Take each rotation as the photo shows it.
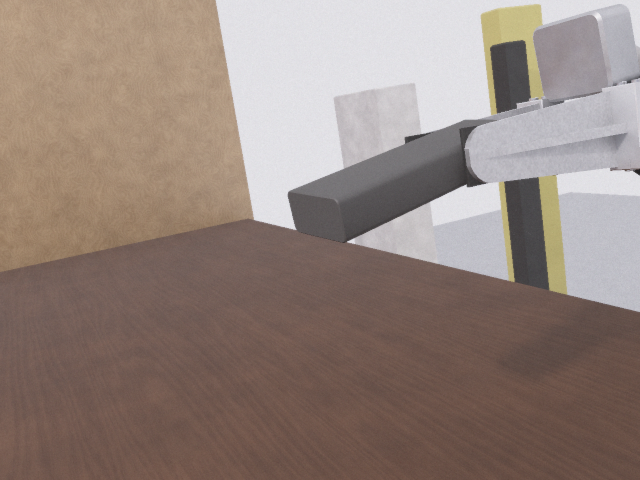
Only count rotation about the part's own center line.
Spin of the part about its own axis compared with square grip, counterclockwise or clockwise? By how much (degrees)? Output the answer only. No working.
8.4° clockwise
